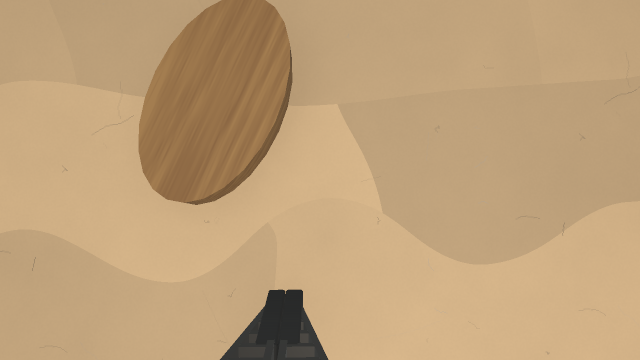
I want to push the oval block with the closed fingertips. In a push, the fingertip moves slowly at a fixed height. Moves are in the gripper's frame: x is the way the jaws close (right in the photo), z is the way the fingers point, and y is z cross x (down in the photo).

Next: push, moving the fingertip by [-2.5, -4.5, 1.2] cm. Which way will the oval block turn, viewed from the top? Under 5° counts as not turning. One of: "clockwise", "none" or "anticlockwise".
clockwise
